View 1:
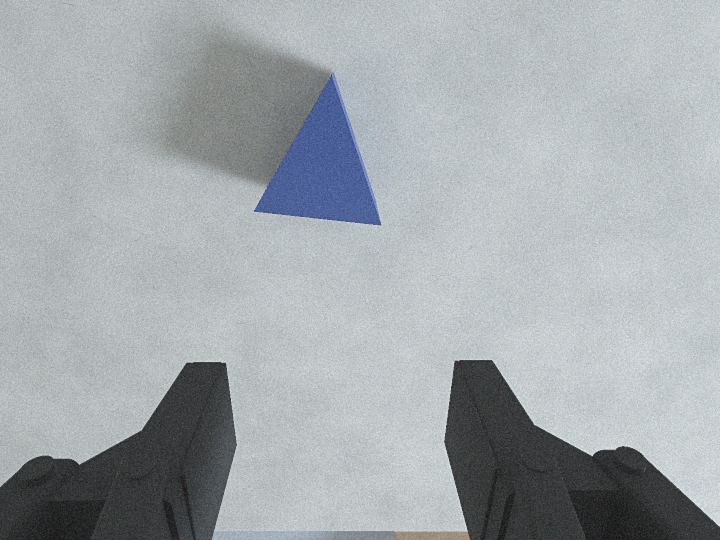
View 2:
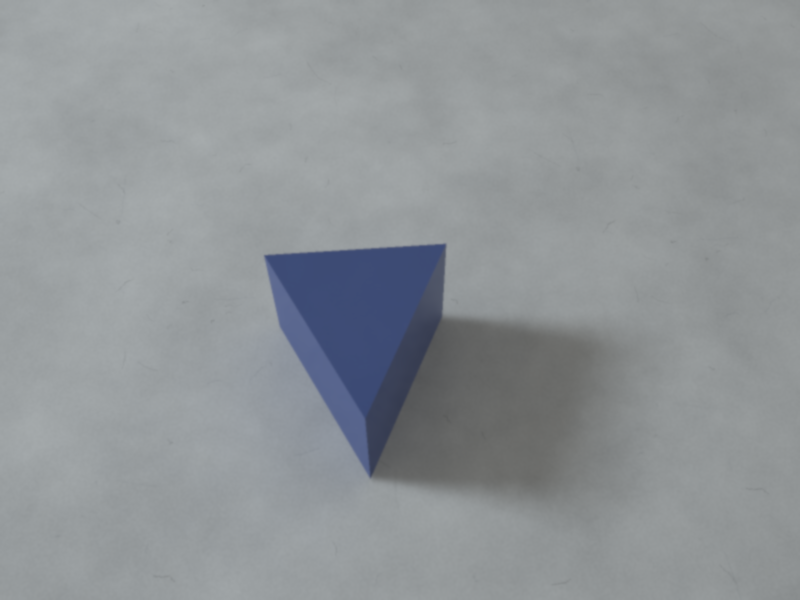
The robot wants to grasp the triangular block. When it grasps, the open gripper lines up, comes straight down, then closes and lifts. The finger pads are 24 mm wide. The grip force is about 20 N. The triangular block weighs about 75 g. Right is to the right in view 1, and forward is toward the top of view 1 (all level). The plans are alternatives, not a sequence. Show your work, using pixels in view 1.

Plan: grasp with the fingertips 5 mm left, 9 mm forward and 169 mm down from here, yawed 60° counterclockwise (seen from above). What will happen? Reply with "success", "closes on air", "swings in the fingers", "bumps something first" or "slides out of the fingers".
Open fingertips: [309, 214] and [354, 138]
Their height above the table: 2 mm
Way in: a finger hits the triangular block at [357, 153].
Answer: bumps something first

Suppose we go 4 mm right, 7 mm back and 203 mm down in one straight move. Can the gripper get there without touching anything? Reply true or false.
Path of the gripper's tip: [341, 404] to [347, 190]
Height above the table: 170 mm to -33 mm
After 129 mm, a finger hits the triangular block at [293, 215].
Answer: false

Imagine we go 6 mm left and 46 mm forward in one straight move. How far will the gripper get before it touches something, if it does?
Path of the gripper's tip: [341, 404] to [301, 209]
Height above the table: 170 mm to 170 mm
Nothing is in the way.
Answer: All the way
